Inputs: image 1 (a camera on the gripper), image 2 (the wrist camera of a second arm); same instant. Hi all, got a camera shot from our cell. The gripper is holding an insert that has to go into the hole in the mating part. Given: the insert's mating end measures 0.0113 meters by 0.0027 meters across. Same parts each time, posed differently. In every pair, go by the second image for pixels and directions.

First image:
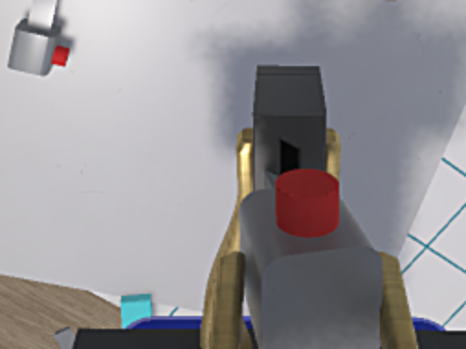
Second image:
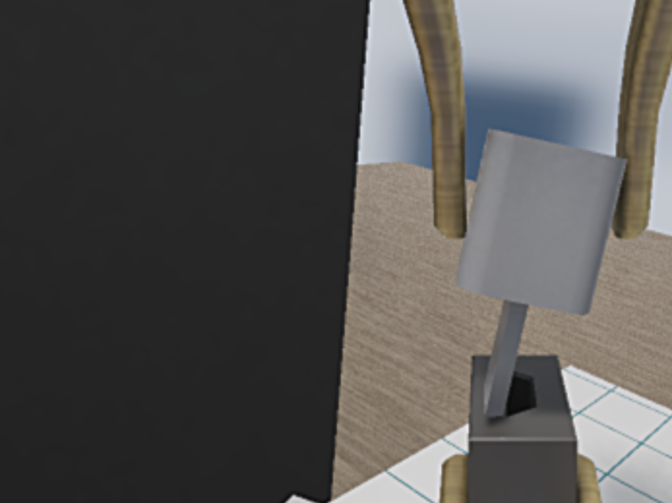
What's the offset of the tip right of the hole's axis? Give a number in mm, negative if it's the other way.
-3.9

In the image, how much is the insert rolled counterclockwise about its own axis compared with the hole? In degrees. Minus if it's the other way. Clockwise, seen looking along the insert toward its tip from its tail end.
0

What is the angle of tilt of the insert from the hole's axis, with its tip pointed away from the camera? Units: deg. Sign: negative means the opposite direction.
-8

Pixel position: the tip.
(493, 403)

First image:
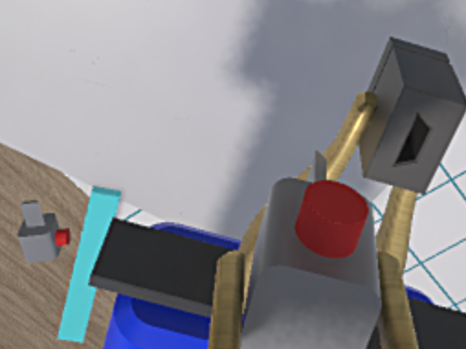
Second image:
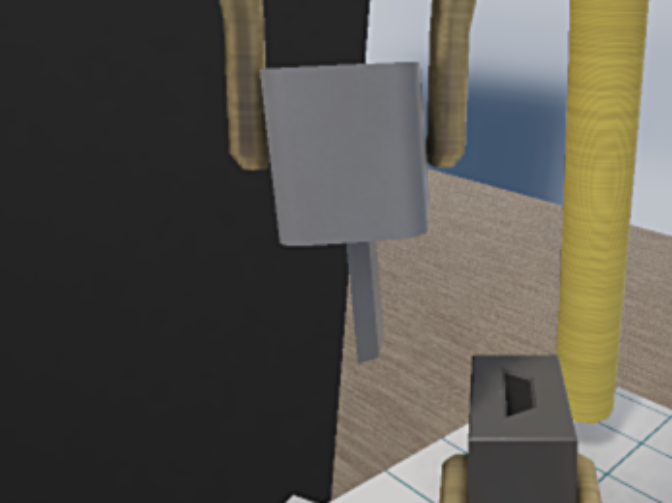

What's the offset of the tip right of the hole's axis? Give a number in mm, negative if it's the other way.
-21.5

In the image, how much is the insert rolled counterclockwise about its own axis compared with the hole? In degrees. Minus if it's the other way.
4

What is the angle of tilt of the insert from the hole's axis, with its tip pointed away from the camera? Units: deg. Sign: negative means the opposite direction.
-1

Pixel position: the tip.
(372, 346)

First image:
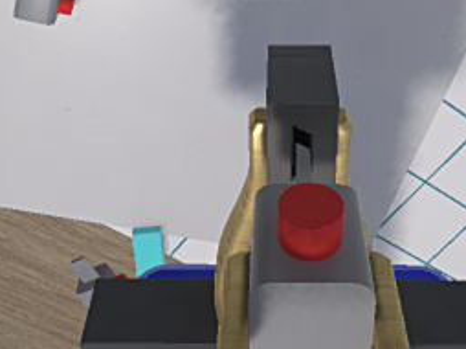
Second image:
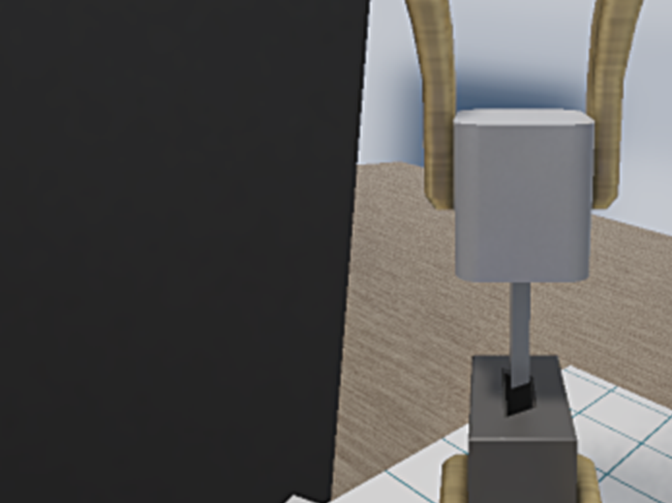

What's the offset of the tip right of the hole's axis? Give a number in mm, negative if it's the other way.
0.0

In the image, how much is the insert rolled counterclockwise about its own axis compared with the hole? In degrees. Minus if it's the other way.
0

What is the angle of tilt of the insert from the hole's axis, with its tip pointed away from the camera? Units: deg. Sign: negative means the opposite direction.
0

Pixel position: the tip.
(518, 370)

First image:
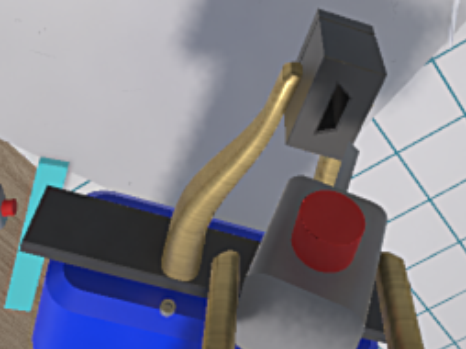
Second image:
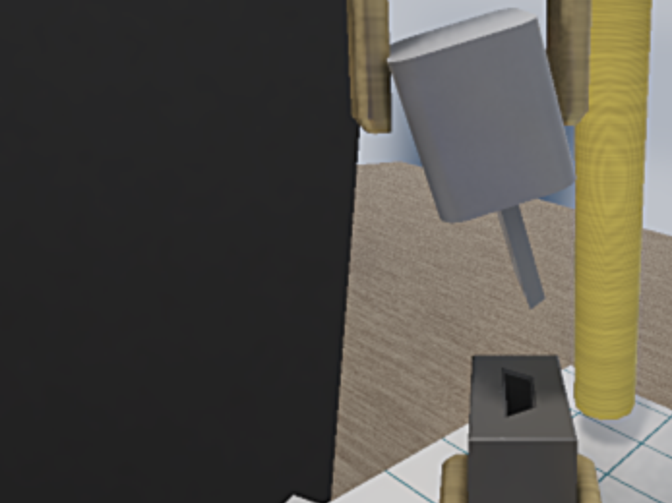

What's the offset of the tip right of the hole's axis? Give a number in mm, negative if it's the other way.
1.7

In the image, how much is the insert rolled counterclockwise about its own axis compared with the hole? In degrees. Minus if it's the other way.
8

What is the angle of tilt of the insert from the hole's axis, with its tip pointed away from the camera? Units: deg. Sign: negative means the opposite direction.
10

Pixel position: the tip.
(531, 289)

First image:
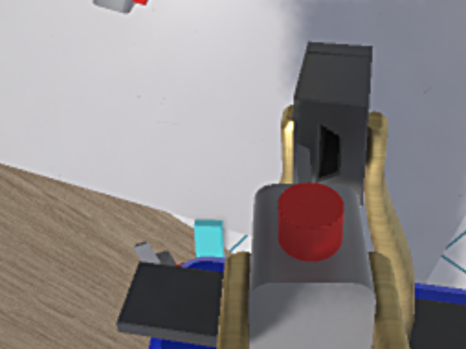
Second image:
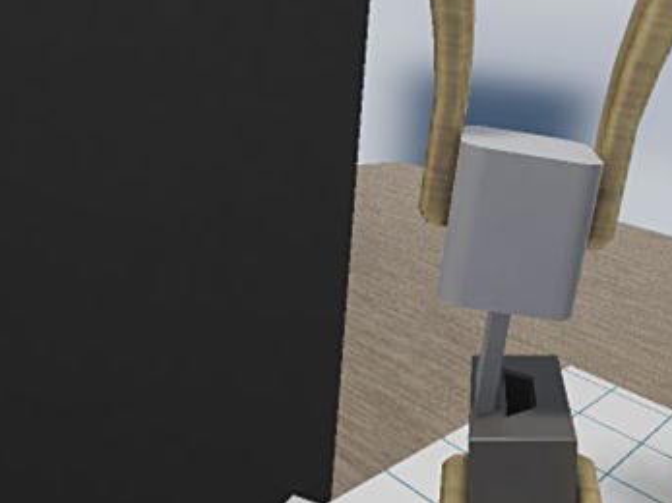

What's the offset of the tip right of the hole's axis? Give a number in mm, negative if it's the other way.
-5.3

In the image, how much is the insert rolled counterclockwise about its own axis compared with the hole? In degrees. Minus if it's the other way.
0

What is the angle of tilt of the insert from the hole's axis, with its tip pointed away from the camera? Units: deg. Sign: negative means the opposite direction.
0

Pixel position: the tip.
(484, 396)

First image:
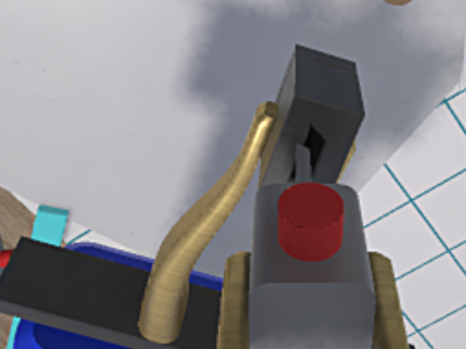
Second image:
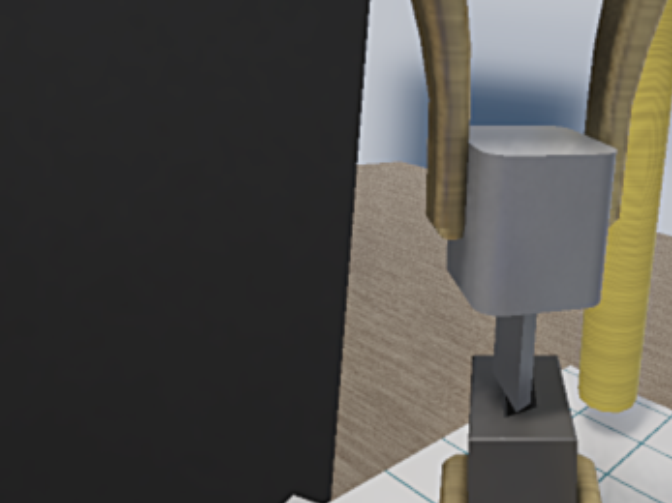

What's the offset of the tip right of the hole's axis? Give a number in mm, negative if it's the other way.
-1.0

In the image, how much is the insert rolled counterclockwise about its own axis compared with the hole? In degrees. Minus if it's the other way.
18

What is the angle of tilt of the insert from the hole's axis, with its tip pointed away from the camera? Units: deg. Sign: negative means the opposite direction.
3

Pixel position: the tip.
(512, 391)
